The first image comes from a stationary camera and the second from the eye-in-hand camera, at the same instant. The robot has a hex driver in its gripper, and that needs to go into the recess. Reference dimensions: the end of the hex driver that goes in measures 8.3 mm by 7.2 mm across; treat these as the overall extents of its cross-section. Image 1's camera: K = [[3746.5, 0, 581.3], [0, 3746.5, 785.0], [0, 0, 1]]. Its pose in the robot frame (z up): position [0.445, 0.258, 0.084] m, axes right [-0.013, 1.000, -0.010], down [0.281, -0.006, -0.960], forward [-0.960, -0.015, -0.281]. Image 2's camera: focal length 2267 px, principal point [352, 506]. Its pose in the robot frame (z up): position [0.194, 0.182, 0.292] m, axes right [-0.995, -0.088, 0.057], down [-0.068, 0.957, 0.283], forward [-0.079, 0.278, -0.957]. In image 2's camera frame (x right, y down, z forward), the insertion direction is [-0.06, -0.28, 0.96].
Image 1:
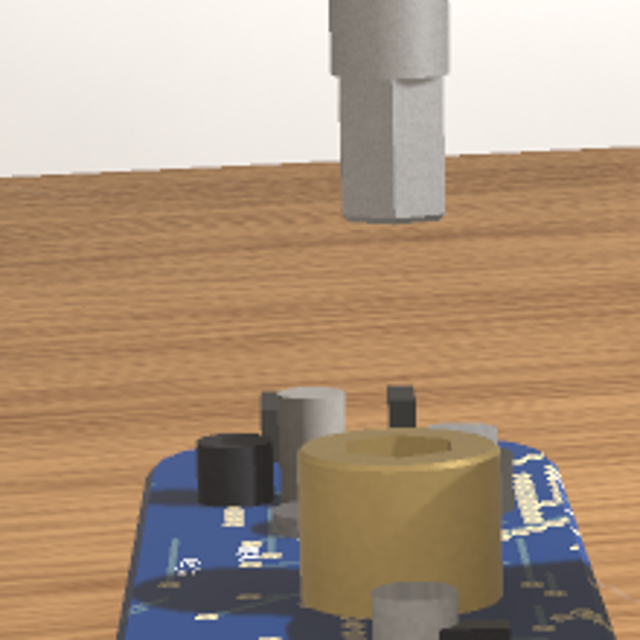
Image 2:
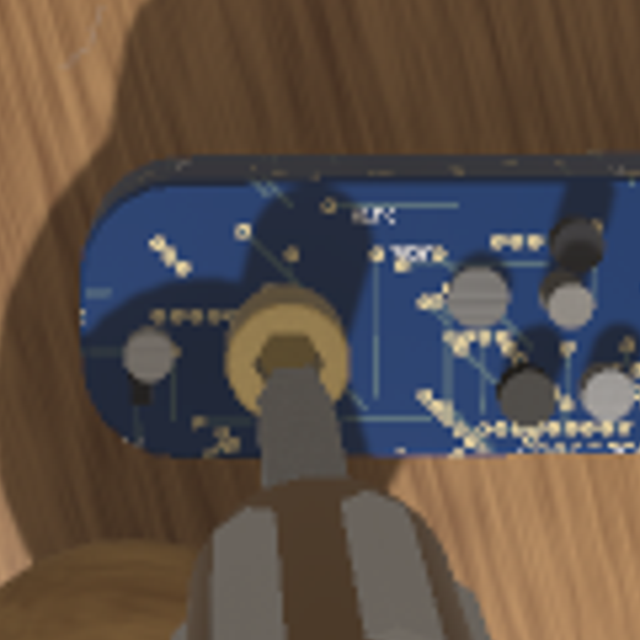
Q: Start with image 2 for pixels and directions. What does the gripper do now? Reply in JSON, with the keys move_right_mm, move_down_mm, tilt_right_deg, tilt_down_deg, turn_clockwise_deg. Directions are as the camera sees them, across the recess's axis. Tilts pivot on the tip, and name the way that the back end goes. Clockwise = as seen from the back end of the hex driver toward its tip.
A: {"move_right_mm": -0.1, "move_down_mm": 0.0, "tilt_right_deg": 0, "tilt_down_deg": 0, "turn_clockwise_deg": 0}
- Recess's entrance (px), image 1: [398, 446]
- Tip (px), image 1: [393, 218]
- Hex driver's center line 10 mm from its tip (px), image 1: [390, 73]
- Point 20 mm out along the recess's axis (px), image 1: [391, 163]
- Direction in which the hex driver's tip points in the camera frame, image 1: [0.01, 0.96, 0.28]
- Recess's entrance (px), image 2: [288, 364]
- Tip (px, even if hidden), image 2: [294, 397]
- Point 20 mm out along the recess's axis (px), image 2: [294, 405]
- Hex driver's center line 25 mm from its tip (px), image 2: [302, 456]
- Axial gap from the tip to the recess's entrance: 16.2 mm
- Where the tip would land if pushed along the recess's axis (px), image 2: [289, 364]
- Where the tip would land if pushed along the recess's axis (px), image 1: [399, 445]
